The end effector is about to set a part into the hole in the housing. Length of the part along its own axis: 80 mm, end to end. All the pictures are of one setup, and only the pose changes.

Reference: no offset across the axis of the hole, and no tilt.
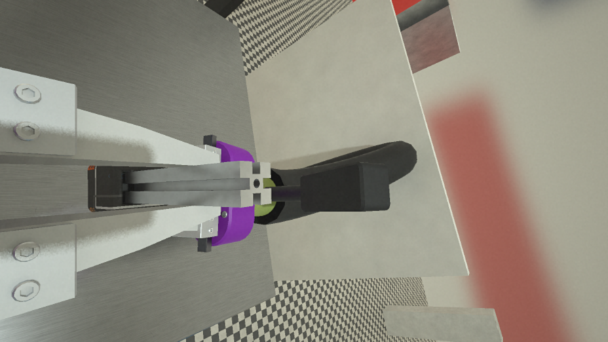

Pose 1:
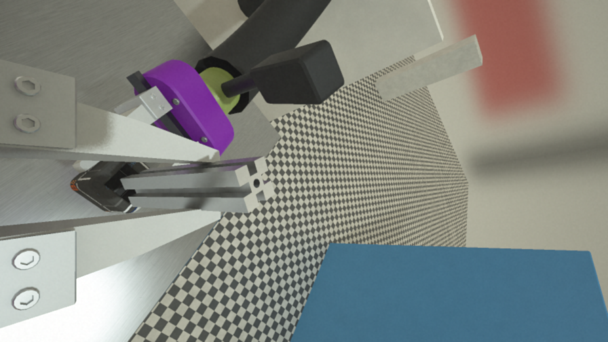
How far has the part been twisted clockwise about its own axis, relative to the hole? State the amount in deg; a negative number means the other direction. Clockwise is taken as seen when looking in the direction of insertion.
+26.0
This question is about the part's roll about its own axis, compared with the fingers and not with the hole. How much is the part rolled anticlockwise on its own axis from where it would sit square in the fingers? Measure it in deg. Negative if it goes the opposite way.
+21.5
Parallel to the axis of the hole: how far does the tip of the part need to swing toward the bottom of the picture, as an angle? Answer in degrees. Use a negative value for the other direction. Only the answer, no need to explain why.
0.0
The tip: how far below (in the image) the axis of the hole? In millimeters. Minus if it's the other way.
+2.4
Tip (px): [141, 187]
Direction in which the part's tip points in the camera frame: [-0.83, 0.05, 0.55]

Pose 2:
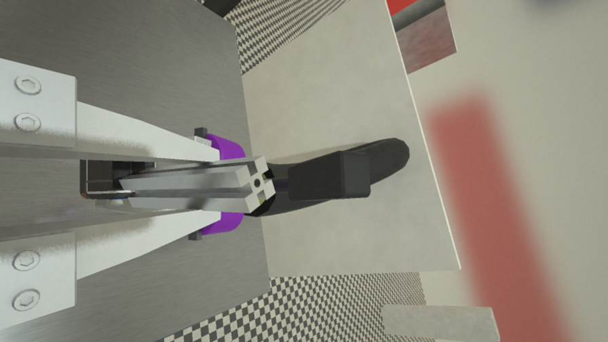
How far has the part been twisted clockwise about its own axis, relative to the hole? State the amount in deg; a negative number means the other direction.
-23.5
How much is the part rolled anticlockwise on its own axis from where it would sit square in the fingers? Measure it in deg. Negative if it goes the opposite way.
+23.5
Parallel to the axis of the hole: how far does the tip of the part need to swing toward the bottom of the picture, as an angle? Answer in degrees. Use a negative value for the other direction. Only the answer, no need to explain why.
-0.1
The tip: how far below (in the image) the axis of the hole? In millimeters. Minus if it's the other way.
+7.5
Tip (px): [140, 187]
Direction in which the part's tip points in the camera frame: [-0.84, 0.05, 0.54]

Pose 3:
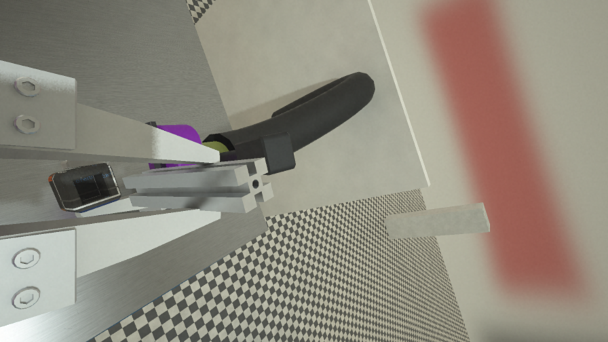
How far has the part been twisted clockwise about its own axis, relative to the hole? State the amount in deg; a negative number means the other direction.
0.0
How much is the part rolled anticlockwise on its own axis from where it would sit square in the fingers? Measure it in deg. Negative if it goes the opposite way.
+17.8
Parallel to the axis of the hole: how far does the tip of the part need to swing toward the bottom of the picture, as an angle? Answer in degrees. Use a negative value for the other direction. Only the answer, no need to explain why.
-0.1
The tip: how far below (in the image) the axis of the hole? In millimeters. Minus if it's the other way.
+0.1
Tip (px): [142, 187]
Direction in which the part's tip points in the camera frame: [-0.83, 0.05, 0.56]

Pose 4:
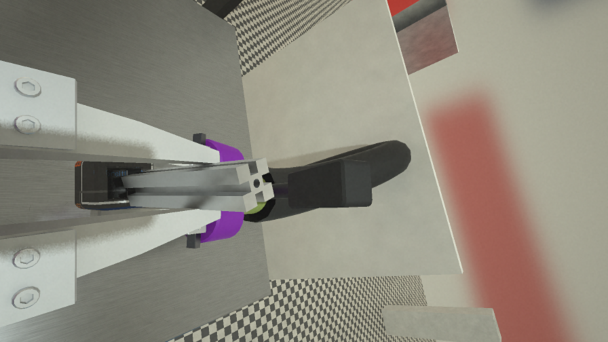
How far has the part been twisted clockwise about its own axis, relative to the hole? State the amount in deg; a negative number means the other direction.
-16.0
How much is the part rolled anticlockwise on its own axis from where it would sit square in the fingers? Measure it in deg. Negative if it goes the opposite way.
+16.0
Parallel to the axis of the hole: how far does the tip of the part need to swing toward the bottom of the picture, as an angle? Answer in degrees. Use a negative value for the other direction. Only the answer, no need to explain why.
0.0
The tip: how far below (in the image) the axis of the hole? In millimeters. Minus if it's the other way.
+2.3
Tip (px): [141, 187]
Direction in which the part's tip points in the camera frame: [-0.83, 0.05, 0.55]
